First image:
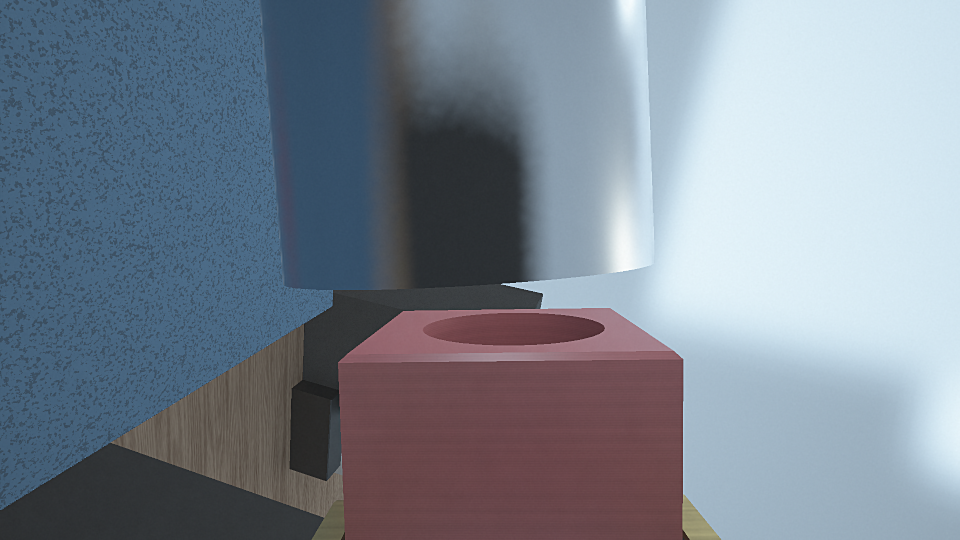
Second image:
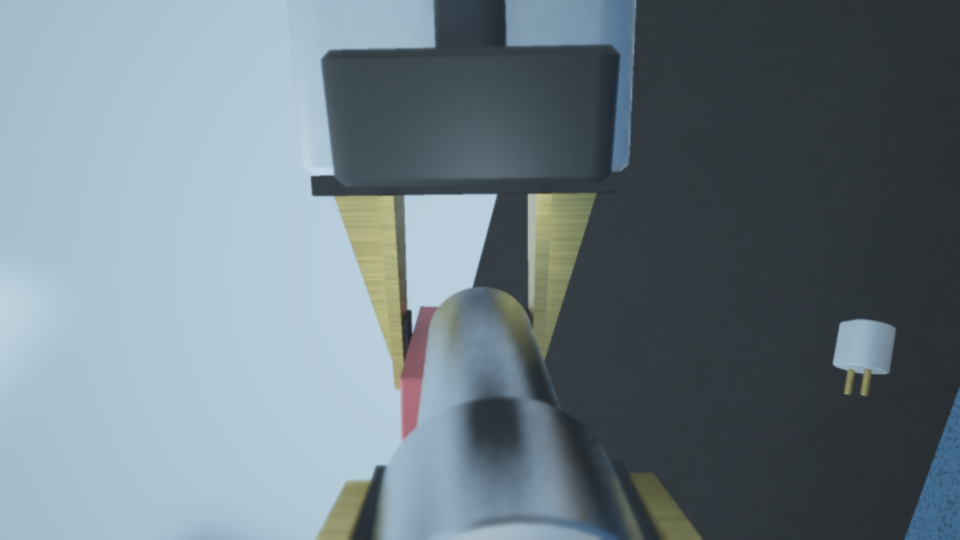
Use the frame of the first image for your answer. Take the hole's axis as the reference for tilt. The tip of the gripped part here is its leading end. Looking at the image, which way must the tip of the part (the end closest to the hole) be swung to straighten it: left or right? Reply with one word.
left

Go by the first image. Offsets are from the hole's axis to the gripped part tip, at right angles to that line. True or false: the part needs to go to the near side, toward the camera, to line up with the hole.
False

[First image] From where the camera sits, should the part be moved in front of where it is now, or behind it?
behind

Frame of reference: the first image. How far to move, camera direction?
33.8 mm away from the camera.

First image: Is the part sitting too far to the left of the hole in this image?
Yes

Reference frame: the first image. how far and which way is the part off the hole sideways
3.8 mm left

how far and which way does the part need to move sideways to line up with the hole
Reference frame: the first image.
3.8 mm right
